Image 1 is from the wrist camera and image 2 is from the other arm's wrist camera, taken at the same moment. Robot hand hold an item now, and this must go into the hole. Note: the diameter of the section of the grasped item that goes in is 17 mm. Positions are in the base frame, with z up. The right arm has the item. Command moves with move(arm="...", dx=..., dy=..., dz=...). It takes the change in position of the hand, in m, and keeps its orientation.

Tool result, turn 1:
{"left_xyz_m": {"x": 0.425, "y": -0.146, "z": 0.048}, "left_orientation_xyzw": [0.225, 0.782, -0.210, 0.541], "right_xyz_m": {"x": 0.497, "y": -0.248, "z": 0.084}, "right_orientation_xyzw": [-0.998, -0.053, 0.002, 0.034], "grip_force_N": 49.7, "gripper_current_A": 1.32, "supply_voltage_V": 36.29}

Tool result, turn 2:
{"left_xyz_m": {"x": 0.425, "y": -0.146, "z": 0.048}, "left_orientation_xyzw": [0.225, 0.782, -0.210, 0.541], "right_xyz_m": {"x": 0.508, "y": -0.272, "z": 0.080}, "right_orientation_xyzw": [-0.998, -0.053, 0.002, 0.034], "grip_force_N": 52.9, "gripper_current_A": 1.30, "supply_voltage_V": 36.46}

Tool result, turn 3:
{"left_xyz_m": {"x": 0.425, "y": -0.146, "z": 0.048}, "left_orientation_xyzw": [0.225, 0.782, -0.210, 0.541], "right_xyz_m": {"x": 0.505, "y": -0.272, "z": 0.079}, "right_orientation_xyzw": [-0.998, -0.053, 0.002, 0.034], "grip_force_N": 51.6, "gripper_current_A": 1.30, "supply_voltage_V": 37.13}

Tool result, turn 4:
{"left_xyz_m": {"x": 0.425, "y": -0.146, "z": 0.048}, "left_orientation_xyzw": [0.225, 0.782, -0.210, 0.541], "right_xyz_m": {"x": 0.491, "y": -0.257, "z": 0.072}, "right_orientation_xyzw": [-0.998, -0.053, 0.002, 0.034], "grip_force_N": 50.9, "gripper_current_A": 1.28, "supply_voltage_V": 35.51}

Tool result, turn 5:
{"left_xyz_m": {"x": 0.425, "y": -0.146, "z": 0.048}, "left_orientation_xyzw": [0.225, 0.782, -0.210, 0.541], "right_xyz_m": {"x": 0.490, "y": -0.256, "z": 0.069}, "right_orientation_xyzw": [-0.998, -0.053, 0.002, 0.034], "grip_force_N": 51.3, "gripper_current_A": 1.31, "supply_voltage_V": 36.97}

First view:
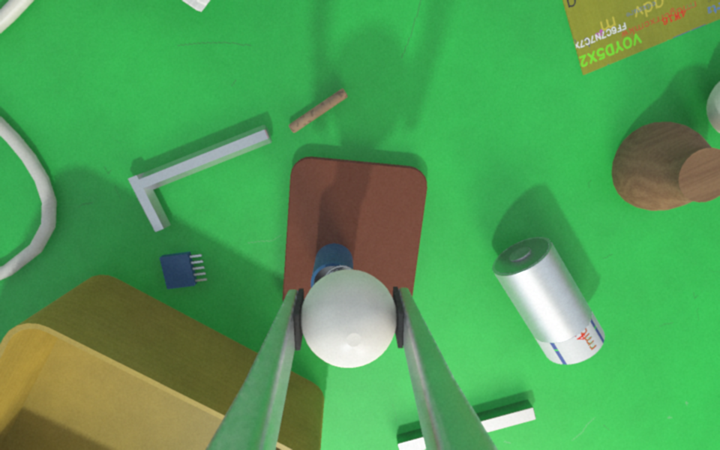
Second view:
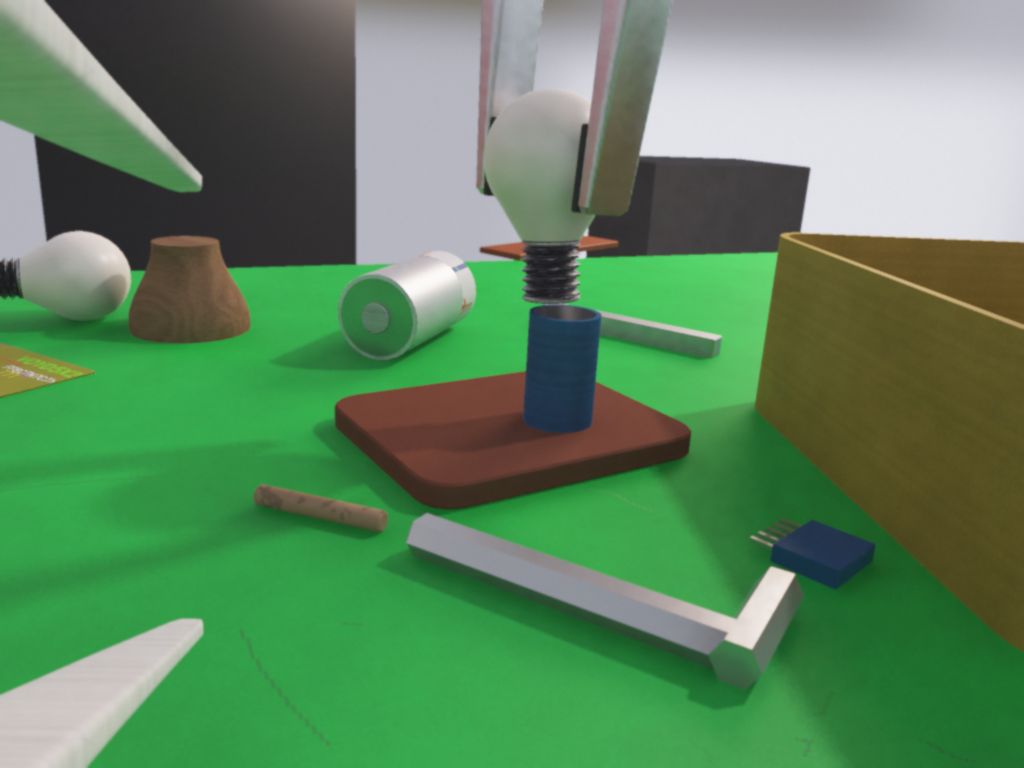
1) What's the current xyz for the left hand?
{"x": 0.425, "y": -0.146, "z": 0.048}
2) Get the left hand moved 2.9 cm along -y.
move(arm="left", dx=0.000, dy=-0.029, dz=0.000)
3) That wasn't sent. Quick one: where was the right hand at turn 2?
{"x": 0.508, "y": -0.272, "z": 0.080}
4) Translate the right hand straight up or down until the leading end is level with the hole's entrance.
move(arm="right", dx=0.000, dy=0.000, dz=-0.003)
